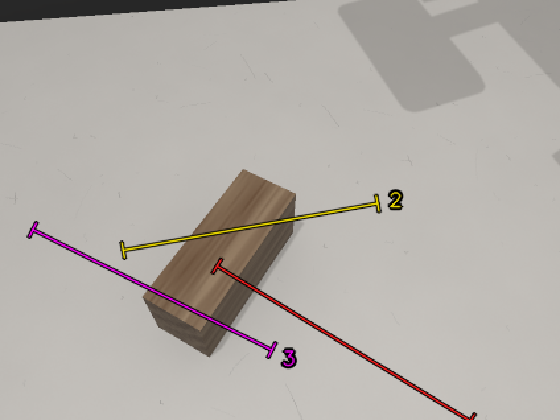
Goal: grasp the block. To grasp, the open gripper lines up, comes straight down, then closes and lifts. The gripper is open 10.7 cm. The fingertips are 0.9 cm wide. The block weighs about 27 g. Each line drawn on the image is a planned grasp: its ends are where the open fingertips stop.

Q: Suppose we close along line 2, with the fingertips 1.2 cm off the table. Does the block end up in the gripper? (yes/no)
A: yes
